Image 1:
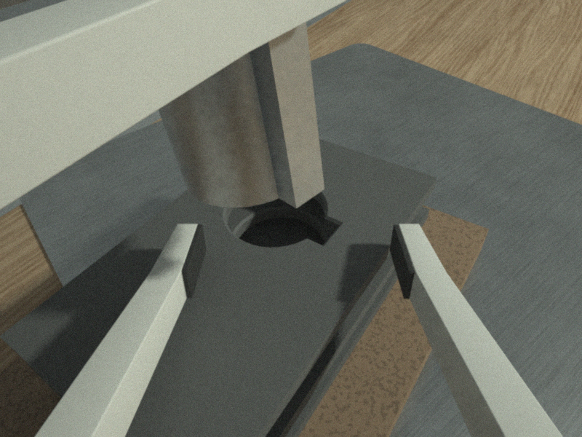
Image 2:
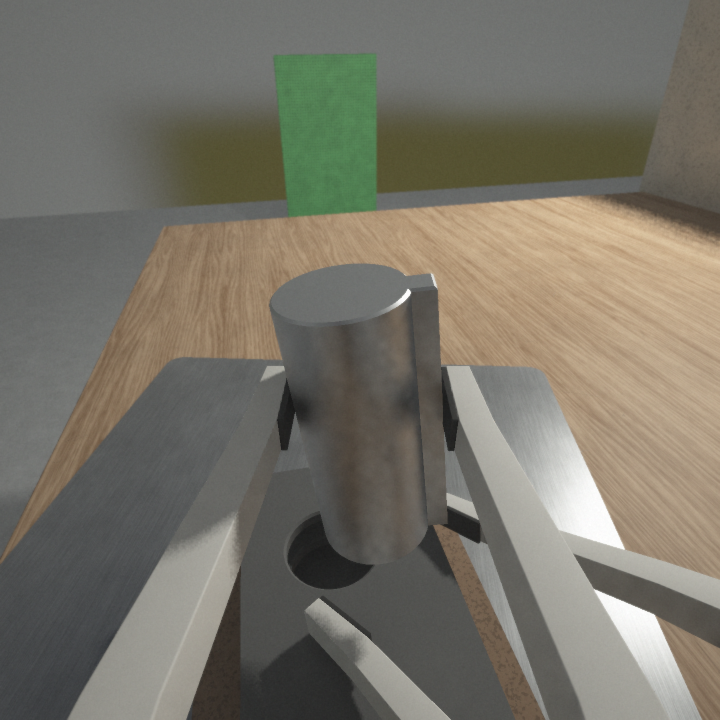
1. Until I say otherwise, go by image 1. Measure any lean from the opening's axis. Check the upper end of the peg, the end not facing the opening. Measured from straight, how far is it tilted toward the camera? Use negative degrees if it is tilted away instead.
-4.2°

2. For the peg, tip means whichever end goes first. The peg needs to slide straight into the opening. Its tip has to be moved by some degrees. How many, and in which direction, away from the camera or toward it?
4.2 degrees, away from the camera.

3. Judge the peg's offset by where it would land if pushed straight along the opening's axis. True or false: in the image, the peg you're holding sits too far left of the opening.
True

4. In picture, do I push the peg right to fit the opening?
Yes

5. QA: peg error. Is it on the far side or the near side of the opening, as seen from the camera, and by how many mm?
Near side, 26.9 mm

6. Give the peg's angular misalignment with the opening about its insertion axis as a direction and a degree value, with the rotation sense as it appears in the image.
clockwise 12.7 deg

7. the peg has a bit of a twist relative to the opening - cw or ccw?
cw

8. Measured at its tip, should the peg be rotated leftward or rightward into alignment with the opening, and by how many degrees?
Leftward, 4.5°

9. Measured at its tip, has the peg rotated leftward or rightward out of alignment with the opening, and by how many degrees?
Rightward, 4.5°

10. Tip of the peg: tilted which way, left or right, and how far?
4.5° to the right
